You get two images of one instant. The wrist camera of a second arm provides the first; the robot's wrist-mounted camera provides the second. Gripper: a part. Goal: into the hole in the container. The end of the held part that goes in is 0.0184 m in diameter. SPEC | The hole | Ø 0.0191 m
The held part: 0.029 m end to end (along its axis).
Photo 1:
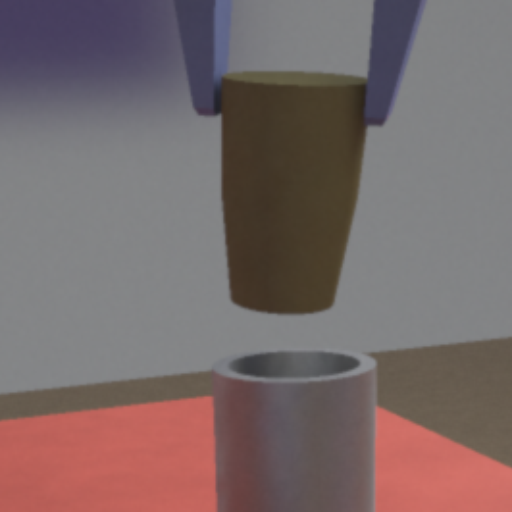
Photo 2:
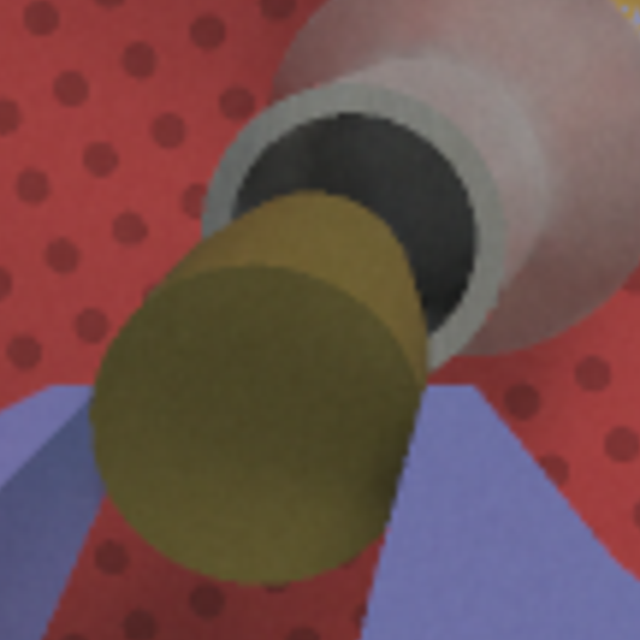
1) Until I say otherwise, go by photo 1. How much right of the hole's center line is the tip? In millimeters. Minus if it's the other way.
-1.5
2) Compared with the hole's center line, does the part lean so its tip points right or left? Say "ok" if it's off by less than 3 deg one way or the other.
Left
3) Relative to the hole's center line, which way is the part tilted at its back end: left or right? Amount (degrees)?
5 deg right
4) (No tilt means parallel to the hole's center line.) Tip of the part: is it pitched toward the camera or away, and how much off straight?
Away, 7°
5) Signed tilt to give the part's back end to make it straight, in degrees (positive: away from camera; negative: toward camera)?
+7°
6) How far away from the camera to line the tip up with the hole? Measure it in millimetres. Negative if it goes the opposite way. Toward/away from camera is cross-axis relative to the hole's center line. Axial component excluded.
+2.2
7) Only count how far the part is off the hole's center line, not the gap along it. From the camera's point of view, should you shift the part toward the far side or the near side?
The far side
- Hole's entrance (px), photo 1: [293, 363]
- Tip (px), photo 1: [281, 300]
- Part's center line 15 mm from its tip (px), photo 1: [289, 191]
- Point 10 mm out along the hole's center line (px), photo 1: [292, 294]
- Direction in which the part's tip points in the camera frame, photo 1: [-0.02, 0.91, 0.42]
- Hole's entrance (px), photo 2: [352, 238]
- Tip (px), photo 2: [312, 290]
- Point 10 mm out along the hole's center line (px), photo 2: [326, 258]
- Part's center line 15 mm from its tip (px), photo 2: [287, 353]
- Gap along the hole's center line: 9.6 mm
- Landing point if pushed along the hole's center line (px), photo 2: [338, 269]
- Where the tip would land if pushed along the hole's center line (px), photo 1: [282, 367]
